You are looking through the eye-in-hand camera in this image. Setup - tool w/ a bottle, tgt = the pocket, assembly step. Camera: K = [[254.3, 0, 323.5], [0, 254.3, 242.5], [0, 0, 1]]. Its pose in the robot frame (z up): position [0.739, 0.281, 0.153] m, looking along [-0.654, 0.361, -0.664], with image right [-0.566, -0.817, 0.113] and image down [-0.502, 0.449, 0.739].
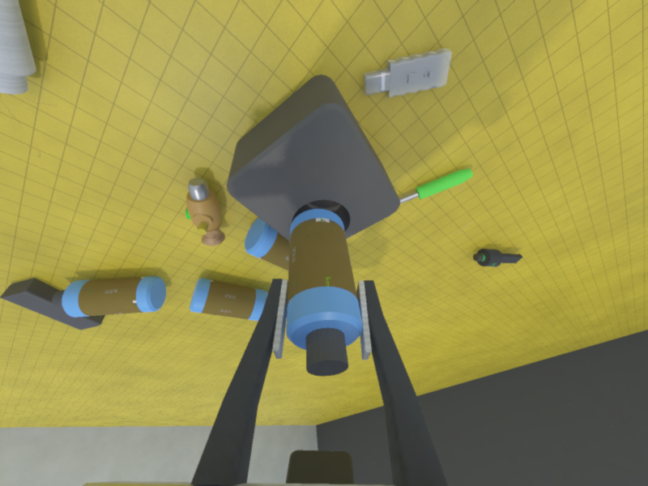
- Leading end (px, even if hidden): [317, 228]
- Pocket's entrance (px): [321, 223]
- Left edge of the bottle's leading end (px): [294, 231]
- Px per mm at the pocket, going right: 1.7
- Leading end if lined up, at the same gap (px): [321, 227]
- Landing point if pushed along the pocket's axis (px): [316, 224]
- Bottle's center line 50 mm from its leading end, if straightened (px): [327, 305]

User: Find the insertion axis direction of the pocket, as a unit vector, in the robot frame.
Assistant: [0.00, 0.00, -1.00]

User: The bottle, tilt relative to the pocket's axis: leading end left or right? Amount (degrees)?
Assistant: Right, 2°

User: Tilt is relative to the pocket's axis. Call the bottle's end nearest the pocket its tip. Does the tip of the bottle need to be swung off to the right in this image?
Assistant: No.

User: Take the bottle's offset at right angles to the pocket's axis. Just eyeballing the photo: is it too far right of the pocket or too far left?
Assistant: It's too far left.

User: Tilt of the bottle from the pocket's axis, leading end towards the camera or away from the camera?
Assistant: Away

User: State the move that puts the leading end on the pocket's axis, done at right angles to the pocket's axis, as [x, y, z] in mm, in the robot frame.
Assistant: [-1.3, -2.6, 0.0]

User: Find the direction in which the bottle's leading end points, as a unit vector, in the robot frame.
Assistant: [-0.08, 0.00, -1.00]

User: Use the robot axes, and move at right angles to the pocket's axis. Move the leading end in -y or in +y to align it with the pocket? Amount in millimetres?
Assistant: -y, 2.6 mm
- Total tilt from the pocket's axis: 5°
